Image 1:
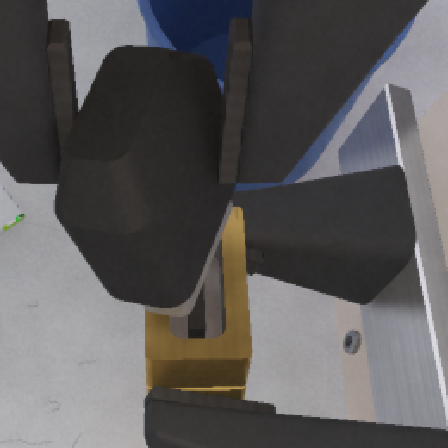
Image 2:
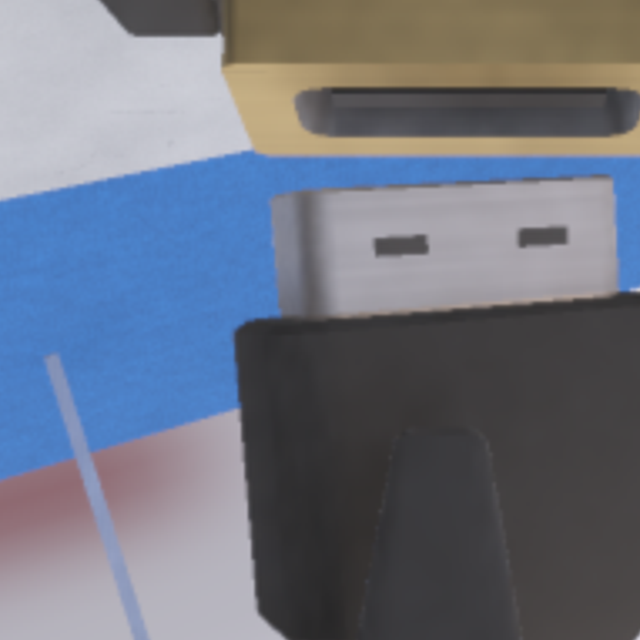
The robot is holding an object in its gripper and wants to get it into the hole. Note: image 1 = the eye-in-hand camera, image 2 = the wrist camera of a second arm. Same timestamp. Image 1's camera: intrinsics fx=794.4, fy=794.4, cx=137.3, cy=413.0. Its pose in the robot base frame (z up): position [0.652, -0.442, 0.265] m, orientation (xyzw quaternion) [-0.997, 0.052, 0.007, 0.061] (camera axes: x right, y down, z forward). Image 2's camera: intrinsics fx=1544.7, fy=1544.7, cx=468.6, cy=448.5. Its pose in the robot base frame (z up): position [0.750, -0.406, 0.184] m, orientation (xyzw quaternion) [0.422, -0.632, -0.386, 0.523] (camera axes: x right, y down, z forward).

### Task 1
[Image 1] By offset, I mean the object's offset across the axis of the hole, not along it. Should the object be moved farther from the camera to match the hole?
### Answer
No
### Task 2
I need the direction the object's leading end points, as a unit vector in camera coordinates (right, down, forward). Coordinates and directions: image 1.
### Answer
[0.31, 0.37, 0.88]
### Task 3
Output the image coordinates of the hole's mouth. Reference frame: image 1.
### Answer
(196, 279)
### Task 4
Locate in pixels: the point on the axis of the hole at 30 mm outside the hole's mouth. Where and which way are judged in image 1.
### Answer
(202, 121)
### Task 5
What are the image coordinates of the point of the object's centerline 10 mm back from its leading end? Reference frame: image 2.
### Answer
(455, 352)
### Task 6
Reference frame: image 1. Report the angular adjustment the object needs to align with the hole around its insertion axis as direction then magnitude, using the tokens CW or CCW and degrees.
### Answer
CCW 22
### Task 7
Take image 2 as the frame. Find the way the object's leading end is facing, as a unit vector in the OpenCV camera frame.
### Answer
[-0.07, -0.99, -0.13]
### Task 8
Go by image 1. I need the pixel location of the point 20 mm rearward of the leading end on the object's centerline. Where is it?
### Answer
(146, 165)
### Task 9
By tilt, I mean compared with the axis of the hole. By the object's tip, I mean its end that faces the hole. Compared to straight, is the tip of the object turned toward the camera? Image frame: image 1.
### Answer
No
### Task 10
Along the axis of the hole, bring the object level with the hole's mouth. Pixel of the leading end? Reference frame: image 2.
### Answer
(444, 120)
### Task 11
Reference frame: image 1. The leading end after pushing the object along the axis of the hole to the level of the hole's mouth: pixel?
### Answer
(187, 271)
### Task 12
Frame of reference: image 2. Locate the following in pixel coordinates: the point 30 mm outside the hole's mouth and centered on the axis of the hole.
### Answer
(469, 622)
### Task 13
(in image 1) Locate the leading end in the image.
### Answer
(188, 254)
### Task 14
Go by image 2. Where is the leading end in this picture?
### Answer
(443, 185)
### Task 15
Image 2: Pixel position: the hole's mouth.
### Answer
(469, 113)
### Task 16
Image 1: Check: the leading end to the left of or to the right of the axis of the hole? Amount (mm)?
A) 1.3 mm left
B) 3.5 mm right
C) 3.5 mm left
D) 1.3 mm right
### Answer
A
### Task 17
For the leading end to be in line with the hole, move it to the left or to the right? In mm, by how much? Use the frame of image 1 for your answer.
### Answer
1.3 mm right
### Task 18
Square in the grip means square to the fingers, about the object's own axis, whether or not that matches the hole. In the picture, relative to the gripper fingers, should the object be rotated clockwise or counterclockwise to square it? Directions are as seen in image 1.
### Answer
It should be rotated counterclockwise.
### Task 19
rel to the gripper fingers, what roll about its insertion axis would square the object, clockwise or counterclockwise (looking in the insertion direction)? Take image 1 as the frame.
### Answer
counterclockwise
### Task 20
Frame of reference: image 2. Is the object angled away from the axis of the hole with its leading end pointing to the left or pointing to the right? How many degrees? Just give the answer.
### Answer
4 degrees left
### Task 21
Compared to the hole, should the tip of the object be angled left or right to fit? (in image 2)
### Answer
Right.
